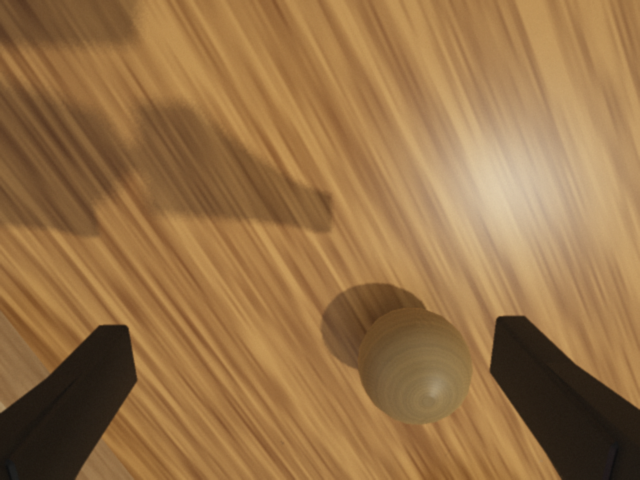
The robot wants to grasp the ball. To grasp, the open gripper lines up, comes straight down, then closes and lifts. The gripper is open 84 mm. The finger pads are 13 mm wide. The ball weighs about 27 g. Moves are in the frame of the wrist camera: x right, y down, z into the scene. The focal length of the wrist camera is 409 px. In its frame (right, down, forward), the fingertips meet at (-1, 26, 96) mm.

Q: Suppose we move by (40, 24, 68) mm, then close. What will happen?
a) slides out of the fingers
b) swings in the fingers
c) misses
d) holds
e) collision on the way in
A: d

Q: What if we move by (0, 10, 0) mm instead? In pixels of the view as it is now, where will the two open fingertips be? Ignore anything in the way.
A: (134, 396) and (491, 386)

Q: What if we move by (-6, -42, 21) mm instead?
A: (147, 186) and (442, 181)

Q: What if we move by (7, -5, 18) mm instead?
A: (189, 315) and (489, 308)

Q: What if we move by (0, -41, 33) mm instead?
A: (182, 193) and (447, 189)
